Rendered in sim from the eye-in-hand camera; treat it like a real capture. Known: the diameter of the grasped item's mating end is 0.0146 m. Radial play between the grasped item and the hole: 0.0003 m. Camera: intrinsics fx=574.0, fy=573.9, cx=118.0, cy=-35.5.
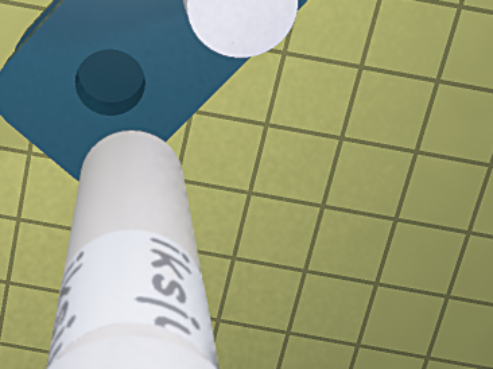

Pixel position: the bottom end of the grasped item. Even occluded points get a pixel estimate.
(131, 176)
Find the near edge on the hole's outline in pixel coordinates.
(111, 49)
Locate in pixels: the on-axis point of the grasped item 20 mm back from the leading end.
(132, 268)
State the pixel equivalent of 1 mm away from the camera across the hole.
4.4
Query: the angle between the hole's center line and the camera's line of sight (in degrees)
22°
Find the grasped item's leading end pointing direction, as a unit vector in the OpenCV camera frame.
[0.02, -0.14, 0.99]
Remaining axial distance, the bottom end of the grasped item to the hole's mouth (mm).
42 mm
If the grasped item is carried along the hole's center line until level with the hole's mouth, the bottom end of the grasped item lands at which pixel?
(132, 70)
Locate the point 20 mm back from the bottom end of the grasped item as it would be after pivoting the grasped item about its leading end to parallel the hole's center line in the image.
(131, 275)
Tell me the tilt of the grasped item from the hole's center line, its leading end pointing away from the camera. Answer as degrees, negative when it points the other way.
2
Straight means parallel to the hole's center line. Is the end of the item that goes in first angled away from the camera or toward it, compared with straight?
away
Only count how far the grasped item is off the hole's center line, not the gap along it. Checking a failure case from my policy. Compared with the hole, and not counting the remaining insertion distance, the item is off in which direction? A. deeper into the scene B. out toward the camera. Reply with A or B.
B
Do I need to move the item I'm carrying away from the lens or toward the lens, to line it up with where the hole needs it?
I need to move it away from the lens.
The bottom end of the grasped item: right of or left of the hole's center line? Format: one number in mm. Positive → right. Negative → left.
5
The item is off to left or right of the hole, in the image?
Right
